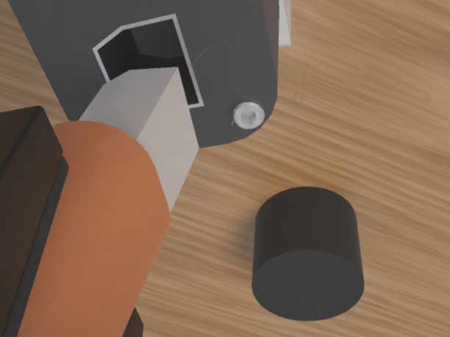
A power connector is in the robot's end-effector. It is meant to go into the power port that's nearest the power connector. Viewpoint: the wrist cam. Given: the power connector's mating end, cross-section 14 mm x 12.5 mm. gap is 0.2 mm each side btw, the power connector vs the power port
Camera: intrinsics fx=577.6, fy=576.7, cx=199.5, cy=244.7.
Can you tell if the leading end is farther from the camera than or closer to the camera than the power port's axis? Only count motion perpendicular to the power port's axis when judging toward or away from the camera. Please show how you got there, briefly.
Leading end at (151, 110), power port at (147, 71)
Gap along the axis ≈ 6.4 mm
Pushed straight in, it lands at (157, 88)
Its miss has a component of 12.5 px farther from the camera
Scale that way ≈ 5.52 px/mm
Offset = 12.5 / 5.52 = 2.3 mm
Answer: farther

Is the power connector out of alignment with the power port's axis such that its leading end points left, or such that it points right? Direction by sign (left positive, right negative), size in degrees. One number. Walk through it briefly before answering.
Leading end at (151, 110)
30 mm back along its center line: (69, 252)
If it were straight, that would be at (109, 253)
The difference has a component of 38.6 px left
At about 8.64 px/mm, that's 38.6 / 8.64 = 4.5 mm
Its back end leans asin(4.5 / 30) = 9° that way, so its leading end points right
Answer: -9

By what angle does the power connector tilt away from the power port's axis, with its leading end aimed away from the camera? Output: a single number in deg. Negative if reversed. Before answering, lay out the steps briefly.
If it were straight, the power connector would be seen about 35° from end-on
It's seen about 40° from end-on
Its back end leans 40 - 35 = 5° farther from the camera, so its leading end points closer to the camera
Answer: -5

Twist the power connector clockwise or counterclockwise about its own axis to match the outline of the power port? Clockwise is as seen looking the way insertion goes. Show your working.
Across its leading end, its midline runs from (114, 111) to (189, 108)
Matched to the power port, that would run from (115, 113) to (188, 106)
So it's rolled about 3° clockwise
Answer: counterclockwise
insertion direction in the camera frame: [0.10, -0.72, 0.69]
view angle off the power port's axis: 31 deg
